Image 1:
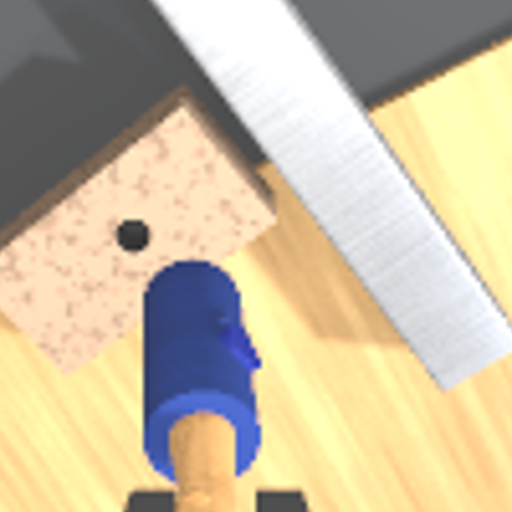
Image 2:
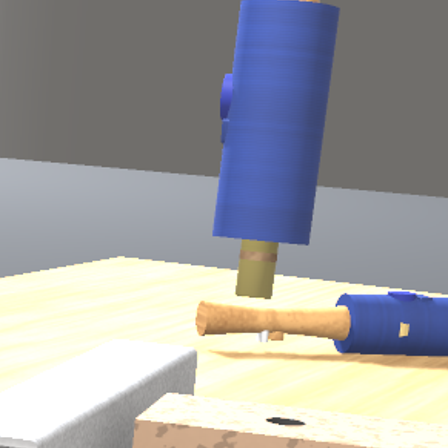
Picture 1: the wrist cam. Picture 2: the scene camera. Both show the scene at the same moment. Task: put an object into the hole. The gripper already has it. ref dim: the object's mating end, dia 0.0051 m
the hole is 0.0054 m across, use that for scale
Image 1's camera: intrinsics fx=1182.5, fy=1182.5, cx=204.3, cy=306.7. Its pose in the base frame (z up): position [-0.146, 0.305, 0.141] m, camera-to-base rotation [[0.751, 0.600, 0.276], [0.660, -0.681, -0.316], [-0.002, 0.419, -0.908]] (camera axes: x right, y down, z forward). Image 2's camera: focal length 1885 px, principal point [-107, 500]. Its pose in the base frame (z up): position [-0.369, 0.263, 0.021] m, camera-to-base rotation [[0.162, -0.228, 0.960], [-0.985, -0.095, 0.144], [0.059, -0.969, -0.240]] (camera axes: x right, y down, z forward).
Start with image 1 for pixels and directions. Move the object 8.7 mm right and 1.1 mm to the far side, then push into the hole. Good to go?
Not yet. That move goes the wrong way. Swing the object's tail end 3 deg left and 4 deg to the near side, pivoting on its leading end. Shift the object 8.7 mm left and 1.1 mm to the far side. Then slide it straight in.
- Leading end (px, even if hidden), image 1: [189, 276]
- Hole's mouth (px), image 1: [133, 236]
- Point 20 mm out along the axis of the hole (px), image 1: [125, 289]
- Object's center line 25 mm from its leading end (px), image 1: [196, 371]
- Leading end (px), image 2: [253, 297]
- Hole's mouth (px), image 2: [285, 421]
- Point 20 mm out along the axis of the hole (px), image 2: [301, 275]
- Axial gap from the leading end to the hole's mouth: 15.9 mm
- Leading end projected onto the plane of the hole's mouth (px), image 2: [241, 409]
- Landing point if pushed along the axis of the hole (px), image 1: [190, 235]
